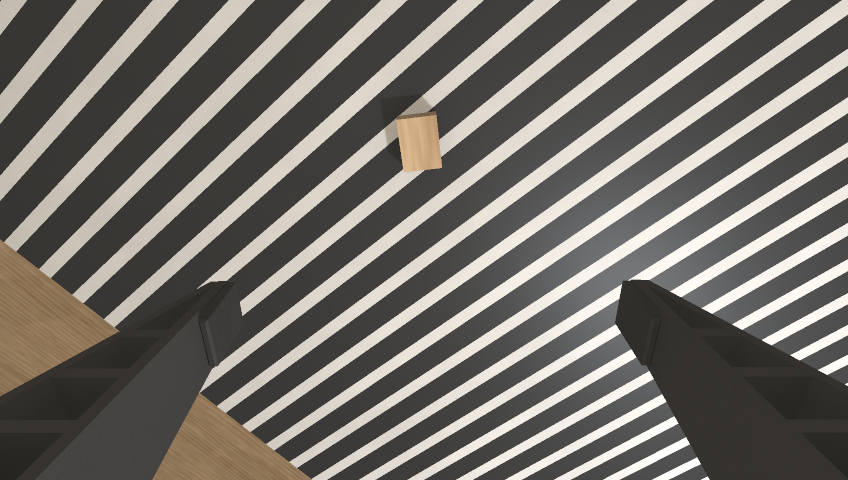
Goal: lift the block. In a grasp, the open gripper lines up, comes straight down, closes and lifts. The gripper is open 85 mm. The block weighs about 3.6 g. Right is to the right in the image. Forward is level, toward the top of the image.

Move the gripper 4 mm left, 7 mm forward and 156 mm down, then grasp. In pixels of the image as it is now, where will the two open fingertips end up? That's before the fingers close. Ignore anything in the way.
(337, 131) and (502, 130)

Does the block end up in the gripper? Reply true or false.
true

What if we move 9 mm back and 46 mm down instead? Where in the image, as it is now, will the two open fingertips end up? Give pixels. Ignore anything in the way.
(295, 250) and (561, 249)
